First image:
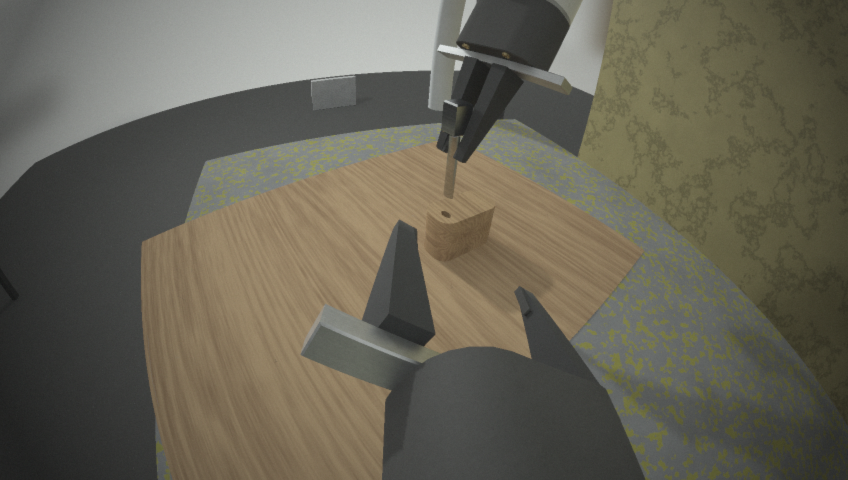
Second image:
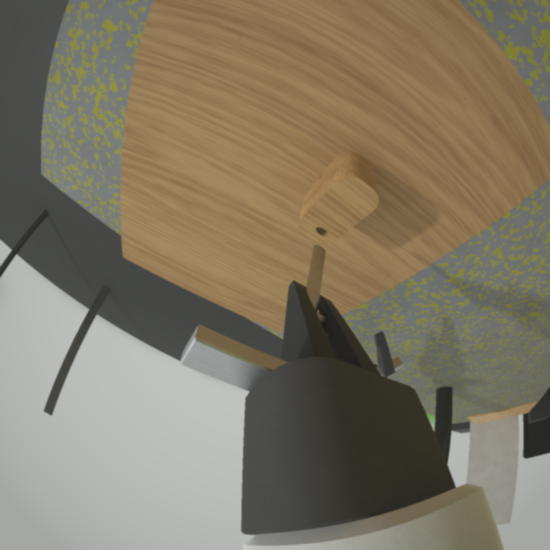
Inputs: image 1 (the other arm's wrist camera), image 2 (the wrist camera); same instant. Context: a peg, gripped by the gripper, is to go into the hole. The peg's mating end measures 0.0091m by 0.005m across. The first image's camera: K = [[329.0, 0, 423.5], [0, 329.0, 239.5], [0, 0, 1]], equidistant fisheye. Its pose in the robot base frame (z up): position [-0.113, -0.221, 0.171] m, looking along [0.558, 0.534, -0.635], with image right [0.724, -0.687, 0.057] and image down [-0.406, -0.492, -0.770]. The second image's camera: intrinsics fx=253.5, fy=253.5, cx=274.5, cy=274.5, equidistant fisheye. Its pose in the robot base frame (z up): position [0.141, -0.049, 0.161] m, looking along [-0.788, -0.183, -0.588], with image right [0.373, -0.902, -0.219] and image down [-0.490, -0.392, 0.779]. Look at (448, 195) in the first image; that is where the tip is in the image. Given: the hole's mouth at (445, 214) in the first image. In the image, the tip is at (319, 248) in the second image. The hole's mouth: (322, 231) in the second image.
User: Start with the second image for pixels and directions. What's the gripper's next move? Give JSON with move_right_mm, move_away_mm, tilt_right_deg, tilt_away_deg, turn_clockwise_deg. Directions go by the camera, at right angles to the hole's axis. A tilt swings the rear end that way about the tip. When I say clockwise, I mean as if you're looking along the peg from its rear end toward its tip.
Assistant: {"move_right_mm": 0.0, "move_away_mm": 0.0, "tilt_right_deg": 0, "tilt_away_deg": 0, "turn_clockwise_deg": 0}
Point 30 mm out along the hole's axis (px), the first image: (450, 177)
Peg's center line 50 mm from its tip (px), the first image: (455, 128)
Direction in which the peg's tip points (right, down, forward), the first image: [-0.06, 0.77, 0.64]
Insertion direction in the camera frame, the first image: [-0.06, 0.77, 0.64]
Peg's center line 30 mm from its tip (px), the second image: (313, 288)
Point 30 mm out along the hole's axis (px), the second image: (317, 266)
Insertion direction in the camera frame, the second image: [0.22, -0.78, 0.59]
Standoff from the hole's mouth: 16 mm
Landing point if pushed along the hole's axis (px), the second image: (322, 231)
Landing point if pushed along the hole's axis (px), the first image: (446, 214)
